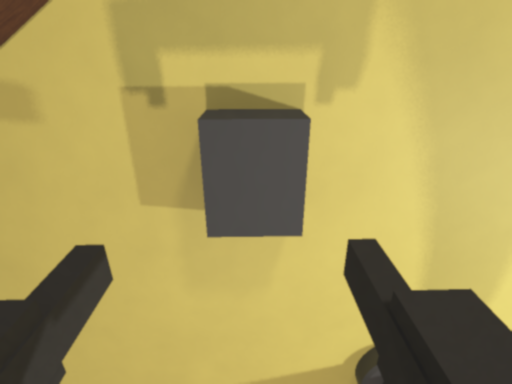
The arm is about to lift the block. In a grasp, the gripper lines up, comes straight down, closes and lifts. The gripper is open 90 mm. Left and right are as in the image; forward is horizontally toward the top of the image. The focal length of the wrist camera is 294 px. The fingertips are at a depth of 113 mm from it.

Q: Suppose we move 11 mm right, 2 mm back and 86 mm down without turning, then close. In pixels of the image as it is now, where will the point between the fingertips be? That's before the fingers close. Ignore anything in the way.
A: (254, 179)

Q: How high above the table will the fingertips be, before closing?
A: 28 mm

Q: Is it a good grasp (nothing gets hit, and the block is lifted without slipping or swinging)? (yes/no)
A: yes

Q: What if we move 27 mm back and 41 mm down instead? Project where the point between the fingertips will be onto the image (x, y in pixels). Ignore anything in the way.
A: (234, 251)

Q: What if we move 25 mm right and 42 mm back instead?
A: (287, 334)
